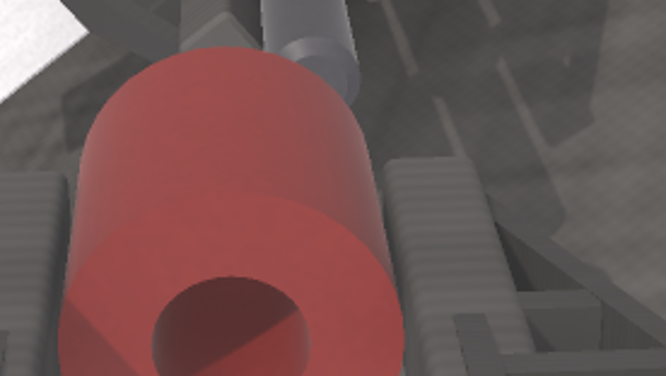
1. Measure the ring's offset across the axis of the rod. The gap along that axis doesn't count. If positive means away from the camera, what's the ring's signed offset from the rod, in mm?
-1 mm

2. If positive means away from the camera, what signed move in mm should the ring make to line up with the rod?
+1 mm

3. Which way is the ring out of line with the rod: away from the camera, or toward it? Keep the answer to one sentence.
It is out of line toward the camera.

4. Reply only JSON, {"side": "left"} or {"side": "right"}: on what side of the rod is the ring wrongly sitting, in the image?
{"side": "left"}
